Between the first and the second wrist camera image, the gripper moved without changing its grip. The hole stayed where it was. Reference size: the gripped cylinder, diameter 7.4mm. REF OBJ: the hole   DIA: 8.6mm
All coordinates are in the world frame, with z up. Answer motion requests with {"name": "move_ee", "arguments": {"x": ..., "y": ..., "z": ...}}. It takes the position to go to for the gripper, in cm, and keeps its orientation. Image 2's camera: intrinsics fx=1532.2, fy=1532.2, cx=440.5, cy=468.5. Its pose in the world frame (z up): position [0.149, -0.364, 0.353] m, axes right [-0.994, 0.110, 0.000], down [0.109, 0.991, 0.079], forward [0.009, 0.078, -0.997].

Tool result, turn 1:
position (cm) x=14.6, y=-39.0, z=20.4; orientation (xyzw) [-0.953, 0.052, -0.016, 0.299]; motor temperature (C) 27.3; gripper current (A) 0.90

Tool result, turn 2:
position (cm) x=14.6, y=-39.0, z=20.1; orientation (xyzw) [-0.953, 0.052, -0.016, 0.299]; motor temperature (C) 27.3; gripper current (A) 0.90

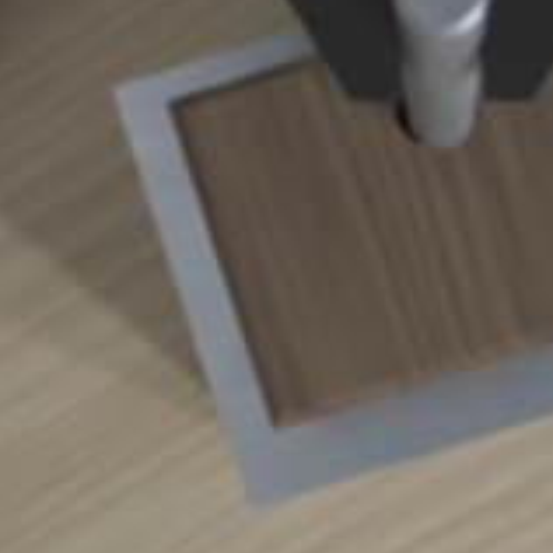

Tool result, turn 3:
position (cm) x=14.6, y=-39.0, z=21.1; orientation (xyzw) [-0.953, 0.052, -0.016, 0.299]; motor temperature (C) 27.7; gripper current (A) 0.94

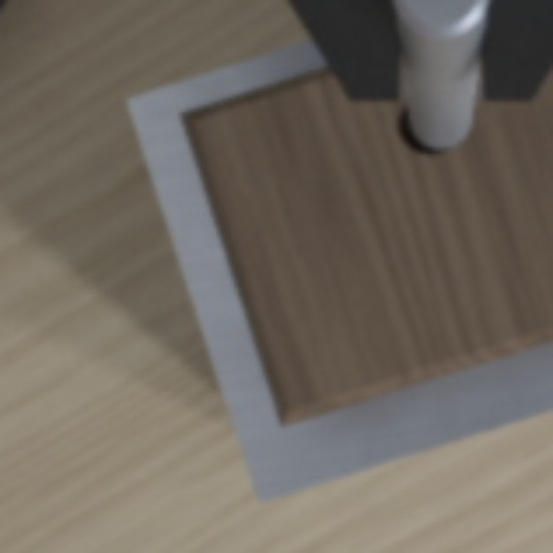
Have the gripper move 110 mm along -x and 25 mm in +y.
{"name": "move_ee", "arguments": {"x": 3.6, "y": -36.5, "z": 21.1}}
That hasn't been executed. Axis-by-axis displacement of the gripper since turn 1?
x=0.0, y=0.0, z=0.7
